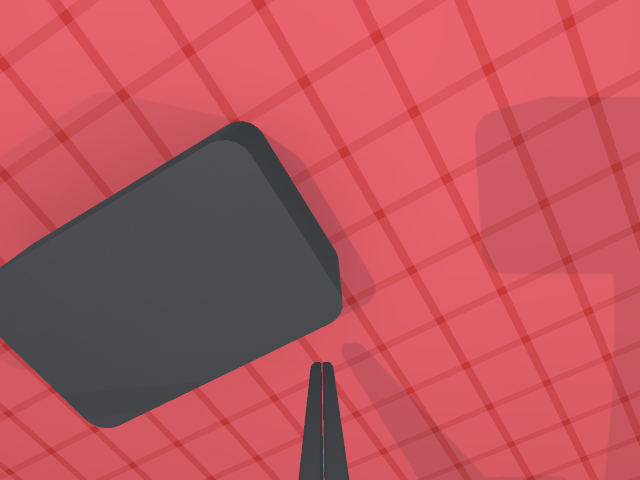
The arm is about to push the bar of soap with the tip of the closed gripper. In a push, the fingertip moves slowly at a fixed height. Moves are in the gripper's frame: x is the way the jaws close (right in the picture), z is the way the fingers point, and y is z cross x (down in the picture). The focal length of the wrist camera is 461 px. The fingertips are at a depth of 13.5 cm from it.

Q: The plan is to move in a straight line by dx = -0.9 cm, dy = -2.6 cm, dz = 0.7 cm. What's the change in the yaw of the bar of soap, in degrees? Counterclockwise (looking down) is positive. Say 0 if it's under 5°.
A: 15

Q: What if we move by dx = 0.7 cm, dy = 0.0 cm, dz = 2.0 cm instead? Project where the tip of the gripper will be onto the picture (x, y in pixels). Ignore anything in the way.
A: [341, 314]
